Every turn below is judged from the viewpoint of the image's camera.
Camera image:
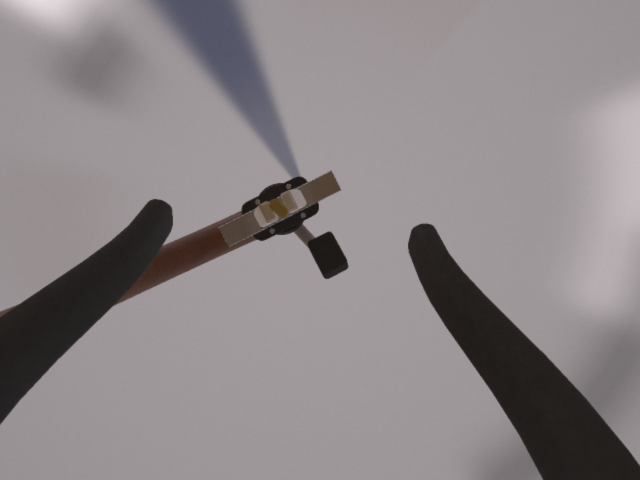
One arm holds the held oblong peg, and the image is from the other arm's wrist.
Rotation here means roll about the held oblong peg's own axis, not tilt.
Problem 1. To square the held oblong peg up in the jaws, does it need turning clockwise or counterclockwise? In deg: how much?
clockwise, 19 degrees
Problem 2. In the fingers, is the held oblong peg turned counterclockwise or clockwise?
counterclockwise
